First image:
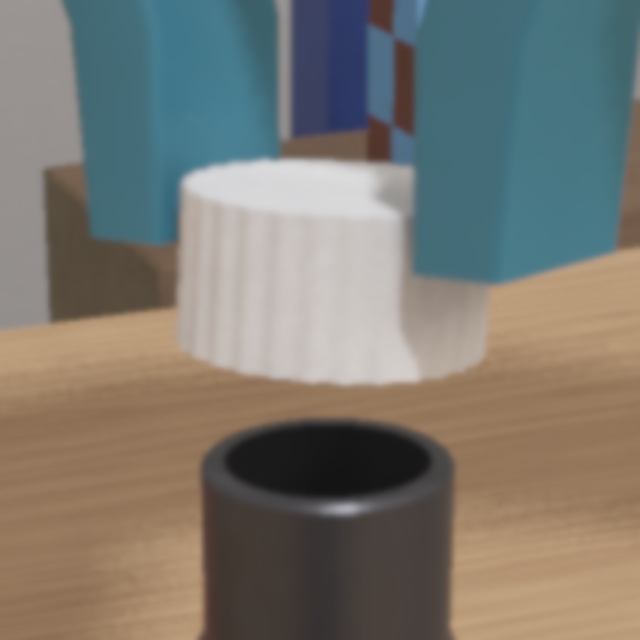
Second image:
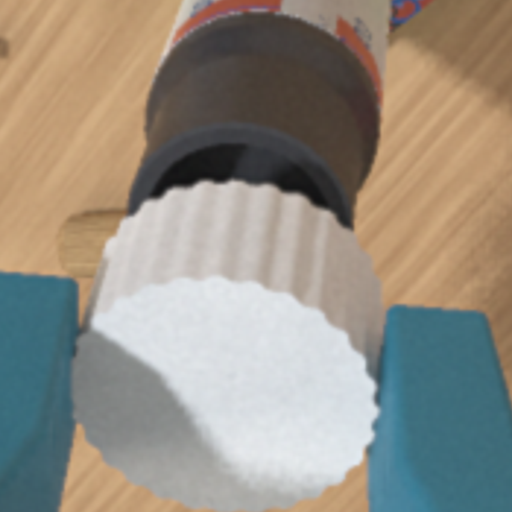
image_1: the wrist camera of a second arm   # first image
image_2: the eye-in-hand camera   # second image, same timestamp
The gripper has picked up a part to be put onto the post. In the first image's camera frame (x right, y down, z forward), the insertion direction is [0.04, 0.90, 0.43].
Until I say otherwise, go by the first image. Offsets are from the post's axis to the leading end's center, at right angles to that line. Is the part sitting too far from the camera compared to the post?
Yes
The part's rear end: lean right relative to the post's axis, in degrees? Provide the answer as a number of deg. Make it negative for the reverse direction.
+3
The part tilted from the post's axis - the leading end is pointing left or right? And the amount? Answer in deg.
3° left
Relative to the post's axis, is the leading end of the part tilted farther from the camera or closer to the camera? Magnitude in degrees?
5° closer
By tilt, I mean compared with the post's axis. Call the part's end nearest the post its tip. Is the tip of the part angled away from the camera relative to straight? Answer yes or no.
no
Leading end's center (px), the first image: [329, 344]
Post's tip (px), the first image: [327, 459]
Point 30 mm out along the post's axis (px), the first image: [329, 153]
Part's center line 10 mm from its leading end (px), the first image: [335, 241]
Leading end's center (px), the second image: [239, 299]
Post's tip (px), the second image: [238, 226]
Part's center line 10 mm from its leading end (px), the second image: [227, 365]
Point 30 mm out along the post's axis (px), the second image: [199, 393]
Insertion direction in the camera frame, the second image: [0.13, -0.43, 0.89]
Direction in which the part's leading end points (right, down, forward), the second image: [0.13, -0.52, 0.85]
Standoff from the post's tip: 11 mm
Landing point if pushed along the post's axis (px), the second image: [250, 245]
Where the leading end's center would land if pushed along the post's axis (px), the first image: [328, 449]
